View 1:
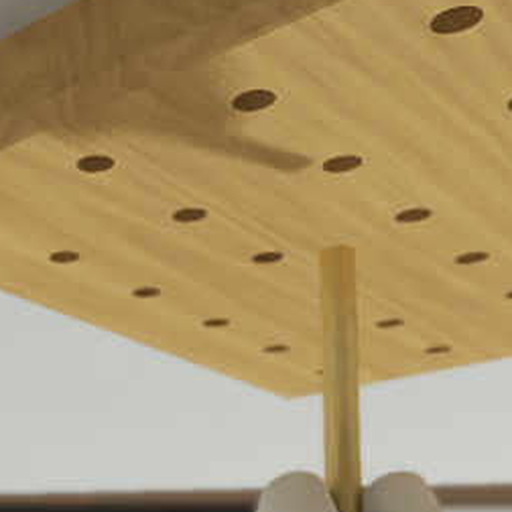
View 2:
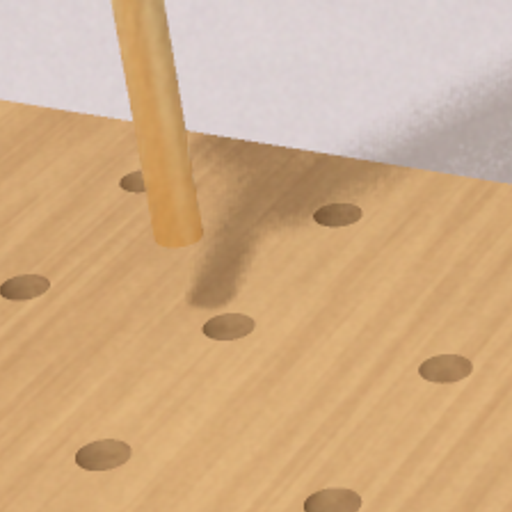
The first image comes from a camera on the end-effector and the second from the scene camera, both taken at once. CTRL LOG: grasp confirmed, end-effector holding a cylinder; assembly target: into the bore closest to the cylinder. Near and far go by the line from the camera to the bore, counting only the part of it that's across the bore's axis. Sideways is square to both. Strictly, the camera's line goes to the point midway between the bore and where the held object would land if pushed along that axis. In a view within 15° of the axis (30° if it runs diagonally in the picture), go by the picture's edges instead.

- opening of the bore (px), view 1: (341, 164)
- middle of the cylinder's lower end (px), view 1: (337, 251)
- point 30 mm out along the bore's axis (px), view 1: (354, 414)
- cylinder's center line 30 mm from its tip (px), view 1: (343, 502)
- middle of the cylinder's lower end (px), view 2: (178, 235)
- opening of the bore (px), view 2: (228, 326)
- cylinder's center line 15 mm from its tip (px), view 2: (148, 65)
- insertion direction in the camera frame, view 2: [0.04, 0.78, 0.63]
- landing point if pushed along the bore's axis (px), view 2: (195, 335)
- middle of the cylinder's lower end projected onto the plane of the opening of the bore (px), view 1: (333, 175)
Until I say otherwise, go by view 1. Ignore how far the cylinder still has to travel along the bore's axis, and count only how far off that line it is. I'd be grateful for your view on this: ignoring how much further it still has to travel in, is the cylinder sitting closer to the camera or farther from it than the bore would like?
farther
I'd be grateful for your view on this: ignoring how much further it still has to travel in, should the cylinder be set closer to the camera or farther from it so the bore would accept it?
closer
